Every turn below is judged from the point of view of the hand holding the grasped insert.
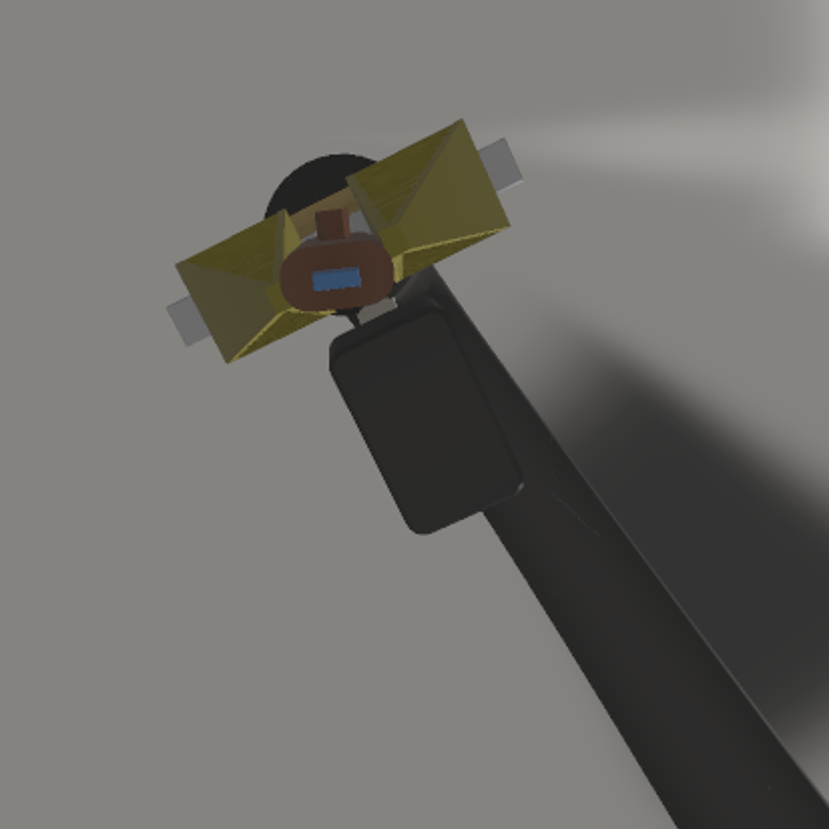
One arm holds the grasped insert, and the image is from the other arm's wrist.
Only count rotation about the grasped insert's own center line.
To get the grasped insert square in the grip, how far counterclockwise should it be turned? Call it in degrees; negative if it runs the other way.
-19
